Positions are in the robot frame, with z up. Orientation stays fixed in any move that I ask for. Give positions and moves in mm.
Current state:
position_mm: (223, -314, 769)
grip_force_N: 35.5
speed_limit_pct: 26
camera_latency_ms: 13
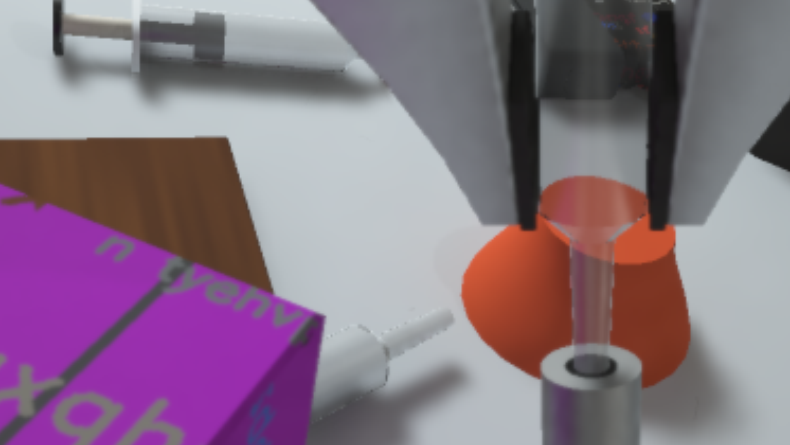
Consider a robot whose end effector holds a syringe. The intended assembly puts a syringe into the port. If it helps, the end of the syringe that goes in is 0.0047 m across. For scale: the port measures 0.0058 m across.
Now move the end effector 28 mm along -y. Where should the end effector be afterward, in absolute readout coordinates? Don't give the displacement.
(223, -342, 769)
